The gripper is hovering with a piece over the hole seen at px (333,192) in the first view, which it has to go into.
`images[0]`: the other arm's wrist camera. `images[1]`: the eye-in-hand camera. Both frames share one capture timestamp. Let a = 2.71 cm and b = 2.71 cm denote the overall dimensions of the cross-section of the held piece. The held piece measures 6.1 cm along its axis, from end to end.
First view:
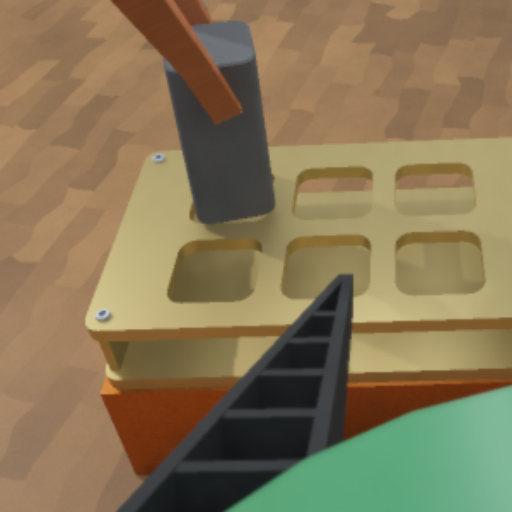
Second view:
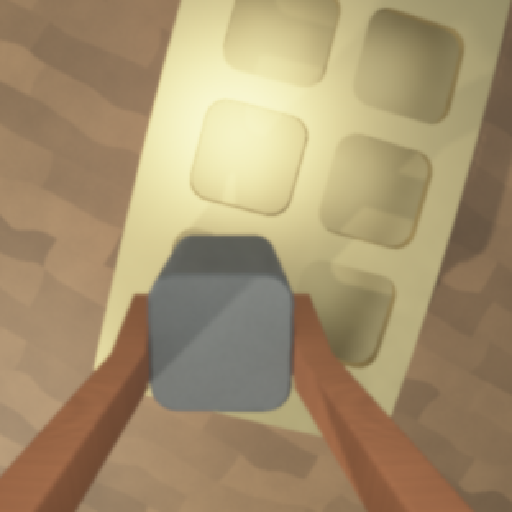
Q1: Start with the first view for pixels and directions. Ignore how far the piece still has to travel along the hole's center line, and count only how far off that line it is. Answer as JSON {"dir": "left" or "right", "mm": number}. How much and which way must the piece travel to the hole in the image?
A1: {"dir": "right", "mm": 34}
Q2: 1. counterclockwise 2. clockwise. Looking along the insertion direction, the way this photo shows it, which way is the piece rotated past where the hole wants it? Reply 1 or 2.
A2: 1
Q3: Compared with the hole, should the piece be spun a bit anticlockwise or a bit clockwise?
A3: clockwise
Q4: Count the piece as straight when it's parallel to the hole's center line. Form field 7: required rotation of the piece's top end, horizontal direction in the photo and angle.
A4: Left, 2°
